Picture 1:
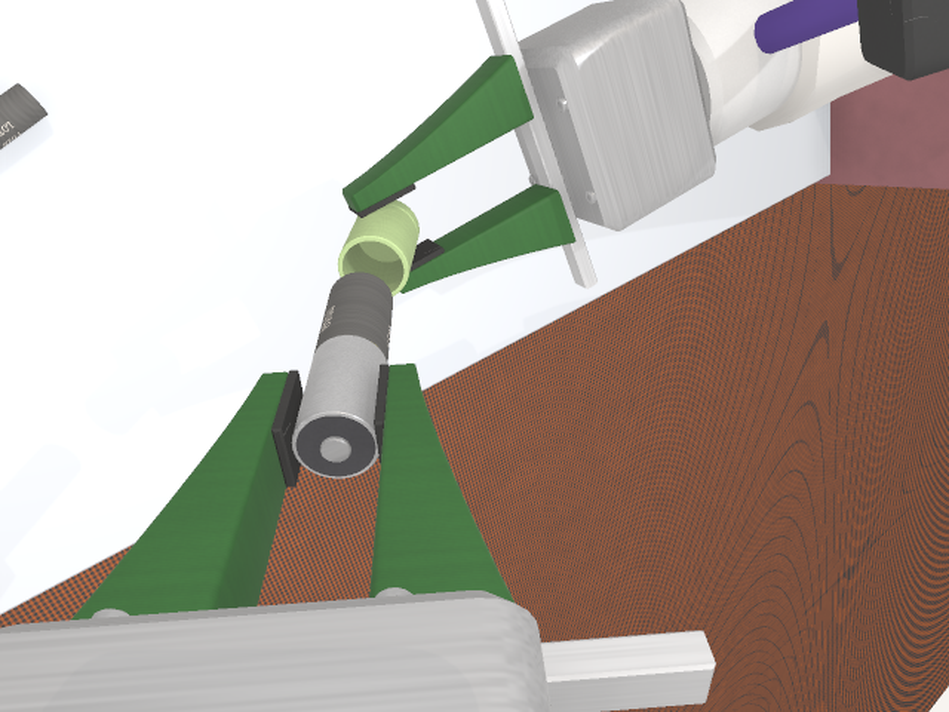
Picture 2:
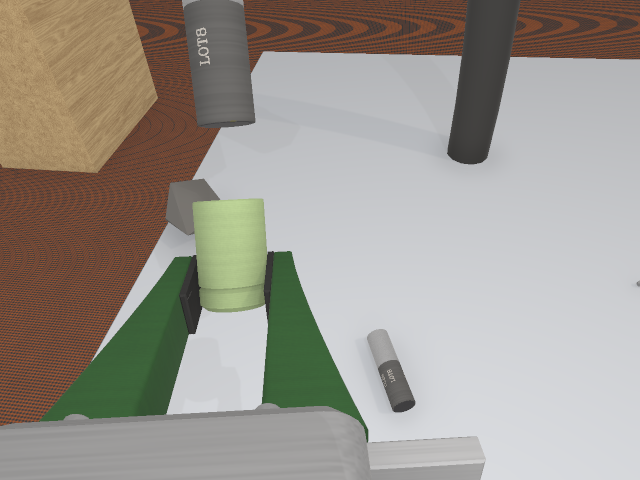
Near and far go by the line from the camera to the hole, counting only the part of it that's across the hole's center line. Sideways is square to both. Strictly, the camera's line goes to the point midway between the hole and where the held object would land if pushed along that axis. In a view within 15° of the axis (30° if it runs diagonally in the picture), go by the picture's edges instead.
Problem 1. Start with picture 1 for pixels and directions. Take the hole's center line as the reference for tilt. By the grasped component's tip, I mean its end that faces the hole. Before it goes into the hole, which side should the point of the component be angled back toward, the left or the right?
It should be angled back toward the right.
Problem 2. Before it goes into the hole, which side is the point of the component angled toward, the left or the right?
It's angled toward the left.
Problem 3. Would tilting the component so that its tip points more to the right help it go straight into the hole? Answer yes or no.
yes
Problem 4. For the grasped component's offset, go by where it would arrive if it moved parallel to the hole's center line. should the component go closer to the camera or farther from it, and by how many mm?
farther from the camera, 2 mm
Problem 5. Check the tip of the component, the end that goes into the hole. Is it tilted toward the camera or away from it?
Away from it
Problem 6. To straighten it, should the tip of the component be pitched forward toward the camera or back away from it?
The tip should be pitched forward toward the camera.
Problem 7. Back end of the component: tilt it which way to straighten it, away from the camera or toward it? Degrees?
Away from the camera, 2.5°
